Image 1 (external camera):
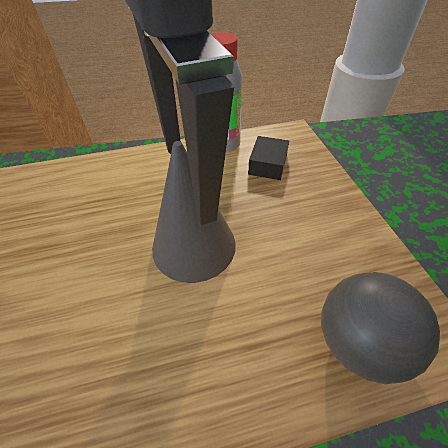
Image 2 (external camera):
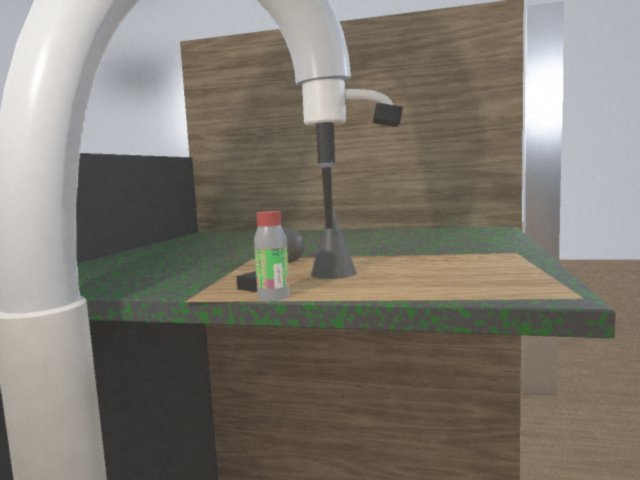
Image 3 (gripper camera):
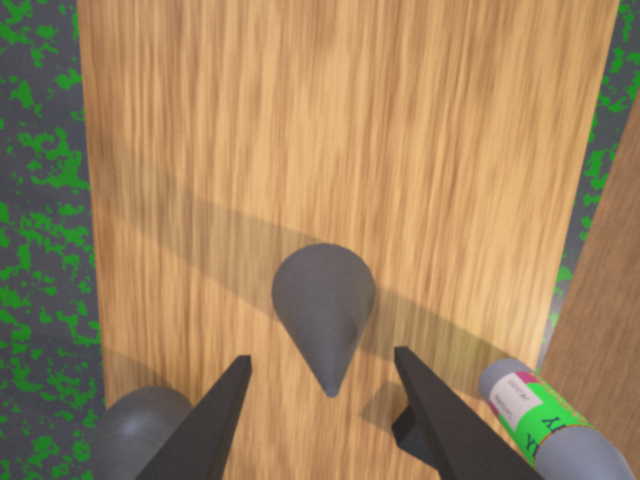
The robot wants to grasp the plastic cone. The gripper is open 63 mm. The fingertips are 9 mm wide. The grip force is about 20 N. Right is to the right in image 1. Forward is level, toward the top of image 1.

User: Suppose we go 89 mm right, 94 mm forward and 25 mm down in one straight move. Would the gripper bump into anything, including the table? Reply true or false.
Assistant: false
